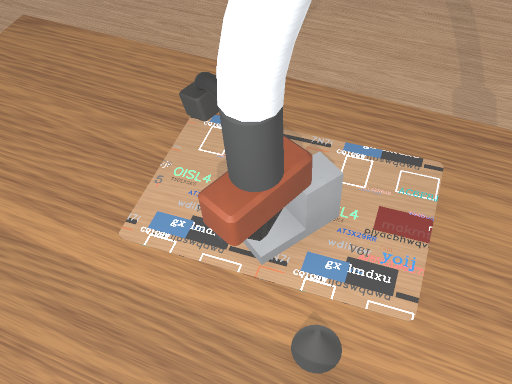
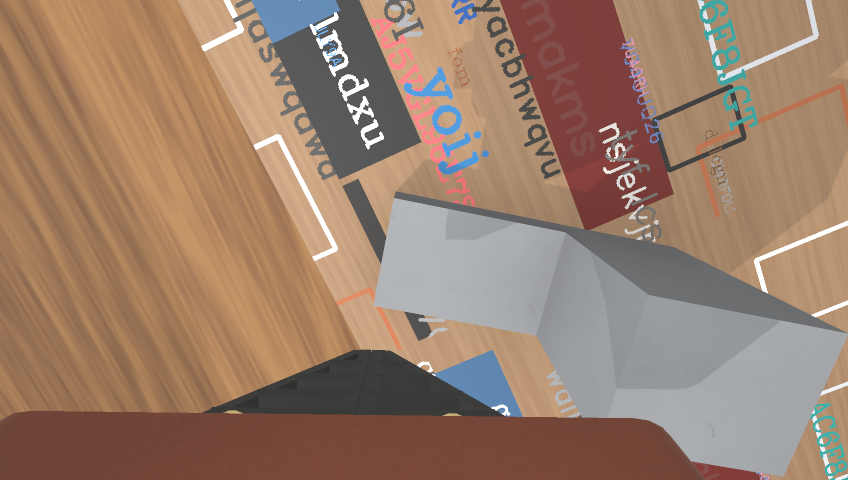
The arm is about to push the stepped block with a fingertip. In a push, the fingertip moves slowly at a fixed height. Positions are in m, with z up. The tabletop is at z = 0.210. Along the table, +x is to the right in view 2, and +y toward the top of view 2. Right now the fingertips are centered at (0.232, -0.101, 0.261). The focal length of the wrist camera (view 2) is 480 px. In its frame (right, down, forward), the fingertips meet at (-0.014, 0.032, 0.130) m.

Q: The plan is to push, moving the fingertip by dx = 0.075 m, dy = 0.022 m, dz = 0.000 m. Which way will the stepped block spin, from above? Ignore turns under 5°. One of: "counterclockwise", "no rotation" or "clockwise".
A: clockwise

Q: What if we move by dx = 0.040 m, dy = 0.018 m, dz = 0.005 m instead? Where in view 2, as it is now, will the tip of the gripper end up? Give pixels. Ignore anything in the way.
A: (524, 302)

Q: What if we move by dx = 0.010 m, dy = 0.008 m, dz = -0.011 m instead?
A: (408, 315)

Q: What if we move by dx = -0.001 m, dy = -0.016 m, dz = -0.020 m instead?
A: (376, 374)

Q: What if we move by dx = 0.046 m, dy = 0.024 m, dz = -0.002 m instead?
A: (542, 271)

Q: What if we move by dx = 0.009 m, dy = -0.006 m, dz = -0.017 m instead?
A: (407, 348)

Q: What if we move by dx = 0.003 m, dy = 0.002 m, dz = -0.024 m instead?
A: (386, 317)

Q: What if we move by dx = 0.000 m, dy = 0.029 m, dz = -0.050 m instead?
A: (381, 216)

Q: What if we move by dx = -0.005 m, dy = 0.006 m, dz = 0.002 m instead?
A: (350, 341)
